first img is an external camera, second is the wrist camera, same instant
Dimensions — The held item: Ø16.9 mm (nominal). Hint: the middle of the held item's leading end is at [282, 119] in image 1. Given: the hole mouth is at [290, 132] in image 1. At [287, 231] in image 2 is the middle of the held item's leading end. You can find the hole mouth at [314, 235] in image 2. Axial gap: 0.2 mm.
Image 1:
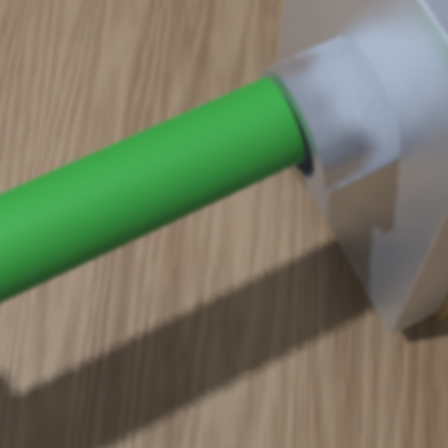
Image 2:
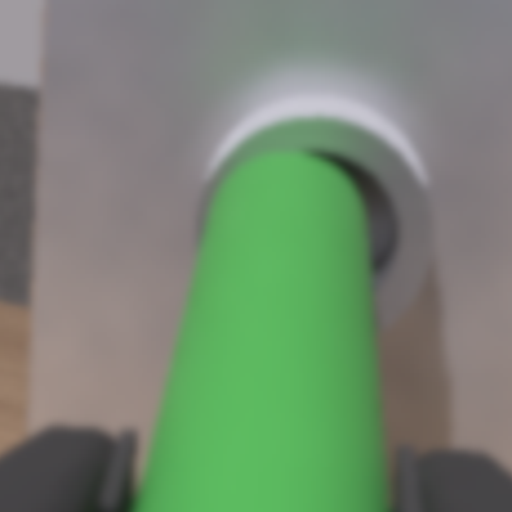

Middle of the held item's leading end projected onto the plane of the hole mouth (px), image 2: [287, 231]
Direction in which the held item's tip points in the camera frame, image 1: [0.88, -0.37, 0.28]
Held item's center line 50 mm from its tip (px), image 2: [277, 347]
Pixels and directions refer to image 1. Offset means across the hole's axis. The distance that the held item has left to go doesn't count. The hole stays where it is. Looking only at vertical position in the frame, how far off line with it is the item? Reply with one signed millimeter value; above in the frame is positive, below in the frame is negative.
+3 mm
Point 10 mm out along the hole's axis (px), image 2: [313, 253]
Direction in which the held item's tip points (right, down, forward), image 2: [0.01, -0.21, 0.98]
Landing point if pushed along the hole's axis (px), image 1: [283, 119]
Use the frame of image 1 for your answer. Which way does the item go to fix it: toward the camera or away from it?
Toward the camera, 1 mm.
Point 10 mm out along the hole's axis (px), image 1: [241, 154]
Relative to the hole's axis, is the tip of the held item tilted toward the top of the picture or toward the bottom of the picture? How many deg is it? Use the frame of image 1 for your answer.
Up, 1°
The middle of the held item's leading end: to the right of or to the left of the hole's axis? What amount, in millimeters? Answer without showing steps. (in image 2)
Left, 3 mm
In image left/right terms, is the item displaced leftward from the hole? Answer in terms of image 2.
Yes
